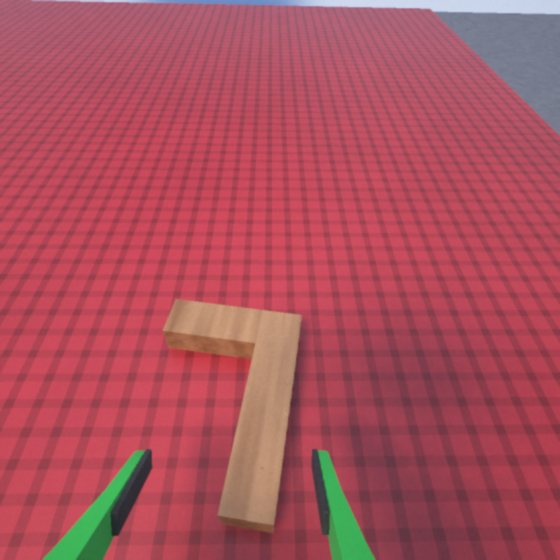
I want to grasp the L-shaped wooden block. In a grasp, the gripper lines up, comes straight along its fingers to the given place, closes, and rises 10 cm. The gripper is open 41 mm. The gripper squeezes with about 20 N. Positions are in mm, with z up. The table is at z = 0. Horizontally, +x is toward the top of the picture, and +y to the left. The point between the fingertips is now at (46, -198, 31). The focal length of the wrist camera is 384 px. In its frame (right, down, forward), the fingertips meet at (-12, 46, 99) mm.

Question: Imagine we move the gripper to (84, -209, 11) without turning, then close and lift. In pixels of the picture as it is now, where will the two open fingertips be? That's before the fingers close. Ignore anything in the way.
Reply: (220, 365) and (333, 365)

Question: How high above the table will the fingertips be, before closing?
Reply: 11 mm

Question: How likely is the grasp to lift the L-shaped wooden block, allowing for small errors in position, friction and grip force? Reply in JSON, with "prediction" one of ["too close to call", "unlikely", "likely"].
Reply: {"prediction": "likely"}

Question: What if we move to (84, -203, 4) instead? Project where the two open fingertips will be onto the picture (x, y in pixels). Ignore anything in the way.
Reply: (205, 374) and (314, 374)

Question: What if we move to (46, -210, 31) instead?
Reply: (199, 458) and (357, 458)

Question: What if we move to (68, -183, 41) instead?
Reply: (108, 360) and (257, 361)

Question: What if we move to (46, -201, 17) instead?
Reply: (176, 473) and (320, 473)
